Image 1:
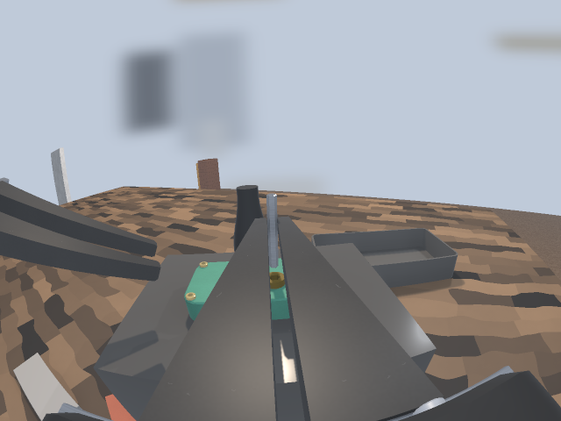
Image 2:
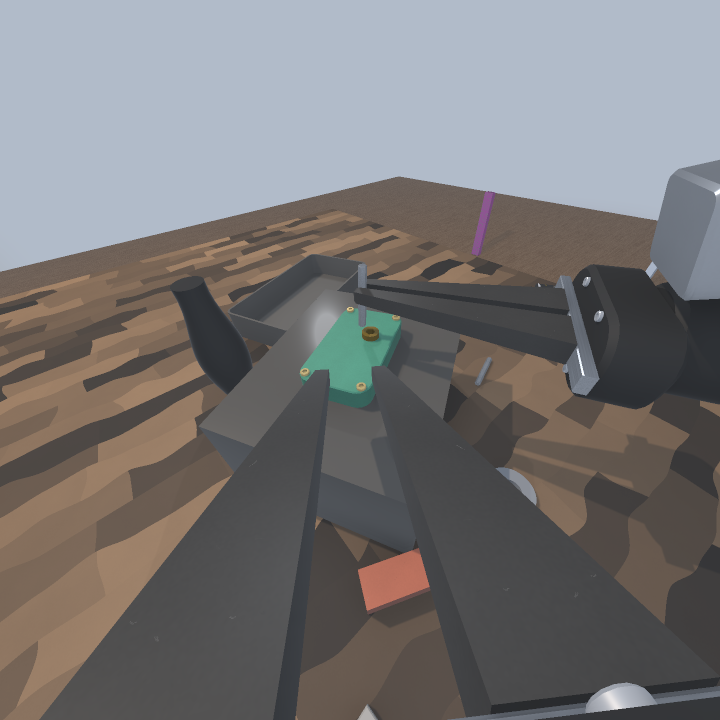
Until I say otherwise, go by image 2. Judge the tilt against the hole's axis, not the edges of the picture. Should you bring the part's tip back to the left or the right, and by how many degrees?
The right, 2.7°
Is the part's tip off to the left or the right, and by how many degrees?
The left, 2.7°
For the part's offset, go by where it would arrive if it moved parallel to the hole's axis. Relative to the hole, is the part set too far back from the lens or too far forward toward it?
Too far back from the lens, 2.7 mm.
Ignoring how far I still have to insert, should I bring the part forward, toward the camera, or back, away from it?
I should bring it forward.
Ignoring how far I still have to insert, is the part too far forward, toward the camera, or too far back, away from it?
It's too far back.
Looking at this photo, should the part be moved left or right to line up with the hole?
It should be moved right.
